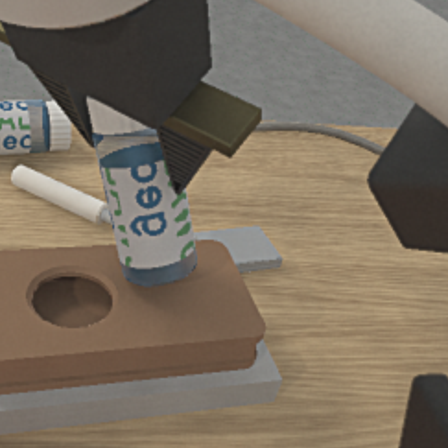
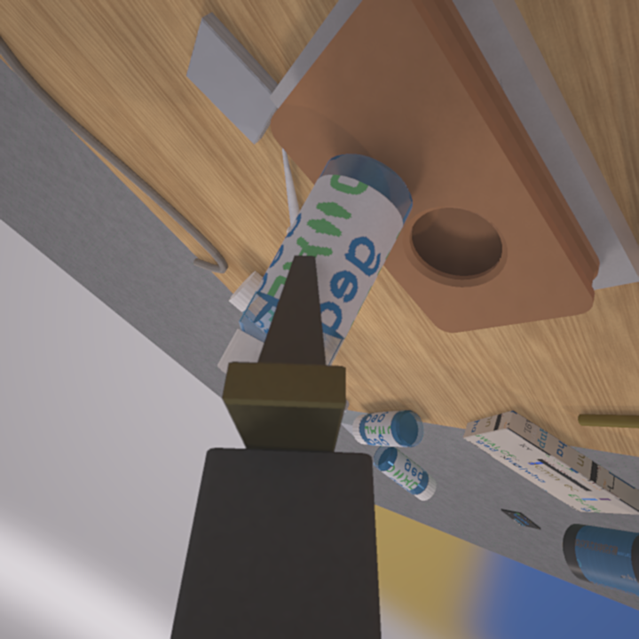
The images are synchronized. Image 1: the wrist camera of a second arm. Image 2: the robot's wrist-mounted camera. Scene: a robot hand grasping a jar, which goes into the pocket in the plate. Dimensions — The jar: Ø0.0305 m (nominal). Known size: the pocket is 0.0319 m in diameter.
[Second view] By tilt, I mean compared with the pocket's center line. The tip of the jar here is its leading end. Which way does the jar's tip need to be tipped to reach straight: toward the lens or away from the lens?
Away from the lens, by 22°.
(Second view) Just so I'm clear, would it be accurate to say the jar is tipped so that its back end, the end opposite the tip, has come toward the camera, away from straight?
No
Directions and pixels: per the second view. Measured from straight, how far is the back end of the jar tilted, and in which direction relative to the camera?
22°, away from the camera
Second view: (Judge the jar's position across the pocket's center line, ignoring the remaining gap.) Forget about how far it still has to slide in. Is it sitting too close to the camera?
Yes
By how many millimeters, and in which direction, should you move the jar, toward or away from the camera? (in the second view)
12.9 mm away from the camera
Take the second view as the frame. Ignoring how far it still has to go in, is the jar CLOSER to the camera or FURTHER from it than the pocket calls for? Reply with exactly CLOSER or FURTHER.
CLOSER
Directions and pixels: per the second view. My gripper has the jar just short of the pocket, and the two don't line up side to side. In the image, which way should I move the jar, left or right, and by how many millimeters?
Right, 34.3 mm
